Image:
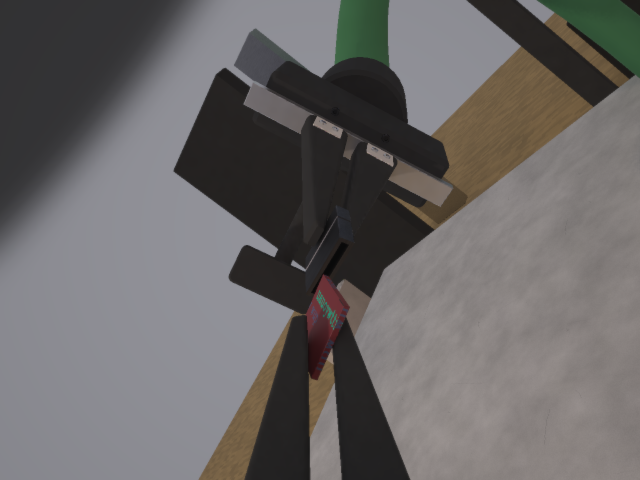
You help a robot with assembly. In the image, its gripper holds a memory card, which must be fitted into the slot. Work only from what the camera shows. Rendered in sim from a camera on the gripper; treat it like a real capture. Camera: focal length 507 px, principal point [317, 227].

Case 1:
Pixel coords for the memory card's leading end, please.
[312, 306]
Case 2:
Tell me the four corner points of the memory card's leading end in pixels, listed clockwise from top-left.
[323, 274], [328, 276], [301, 337], [296, 335]
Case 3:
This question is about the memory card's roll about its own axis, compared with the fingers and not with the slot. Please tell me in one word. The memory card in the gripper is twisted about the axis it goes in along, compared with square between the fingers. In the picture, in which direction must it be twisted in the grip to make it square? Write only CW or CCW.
CCW
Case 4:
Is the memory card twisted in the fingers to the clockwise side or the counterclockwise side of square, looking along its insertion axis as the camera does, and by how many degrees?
the clockwise side, 25.9 degrees
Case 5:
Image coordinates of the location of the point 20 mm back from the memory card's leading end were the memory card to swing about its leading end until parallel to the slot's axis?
[313, 347]
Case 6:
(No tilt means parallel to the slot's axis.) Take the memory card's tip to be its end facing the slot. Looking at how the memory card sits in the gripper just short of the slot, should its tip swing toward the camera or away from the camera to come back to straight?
Its tip should swing 20.0° toward the camera.
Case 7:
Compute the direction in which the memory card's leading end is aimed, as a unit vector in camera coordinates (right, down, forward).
[-0.17, -0.19, 0.97]
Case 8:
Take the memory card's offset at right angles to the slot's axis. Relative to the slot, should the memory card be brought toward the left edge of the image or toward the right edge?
It should be brought toward the right edge.
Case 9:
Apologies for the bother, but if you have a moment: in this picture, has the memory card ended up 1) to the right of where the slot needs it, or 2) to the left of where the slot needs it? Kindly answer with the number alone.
2
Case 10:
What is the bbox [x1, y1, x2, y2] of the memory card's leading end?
[296, 274, 328, 337]
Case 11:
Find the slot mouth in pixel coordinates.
[329, 269]
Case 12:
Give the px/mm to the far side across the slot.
2.2
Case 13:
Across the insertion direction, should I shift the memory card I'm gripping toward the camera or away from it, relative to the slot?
I should shift it toward the camera.
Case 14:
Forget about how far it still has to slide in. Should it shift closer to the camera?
Yes
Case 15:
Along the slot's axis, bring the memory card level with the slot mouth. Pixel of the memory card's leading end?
[311, 287]
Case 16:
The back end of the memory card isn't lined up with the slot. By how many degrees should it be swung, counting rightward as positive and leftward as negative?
-9.4°
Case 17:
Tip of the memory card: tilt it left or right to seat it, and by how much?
Right by 9.4°
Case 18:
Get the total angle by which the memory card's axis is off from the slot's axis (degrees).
22.0
